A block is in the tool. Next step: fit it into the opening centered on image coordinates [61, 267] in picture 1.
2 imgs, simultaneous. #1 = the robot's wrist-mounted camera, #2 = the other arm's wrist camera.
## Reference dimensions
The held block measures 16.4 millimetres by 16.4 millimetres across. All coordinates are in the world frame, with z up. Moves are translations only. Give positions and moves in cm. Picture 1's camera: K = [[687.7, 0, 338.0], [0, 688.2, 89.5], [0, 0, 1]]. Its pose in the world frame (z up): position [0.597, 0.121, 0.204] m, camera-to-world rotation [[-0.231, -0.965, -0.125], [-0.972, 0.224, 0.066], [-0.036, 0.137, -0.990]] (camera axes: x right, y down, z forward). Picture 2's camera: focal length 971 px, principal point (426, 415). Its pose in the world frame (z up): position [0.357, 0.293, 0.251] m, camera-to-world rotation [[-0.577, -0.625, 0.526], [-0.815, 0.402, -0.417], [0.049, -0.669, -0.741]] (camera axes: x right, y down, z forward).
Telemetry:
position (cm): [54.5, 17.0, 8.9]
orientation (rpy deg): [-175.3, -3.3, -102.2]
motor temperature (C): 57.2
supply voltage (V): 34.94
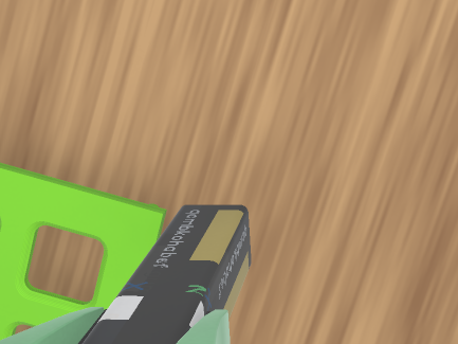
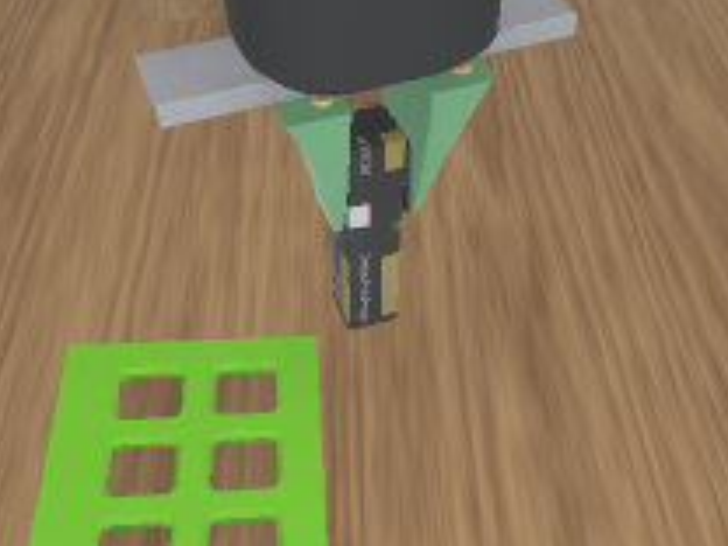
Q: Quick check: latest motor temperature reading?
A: 57.2 C

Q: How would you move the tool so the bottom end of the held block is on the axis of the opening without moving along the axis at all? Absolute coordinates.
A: [54.3, 21.4, 8.9]
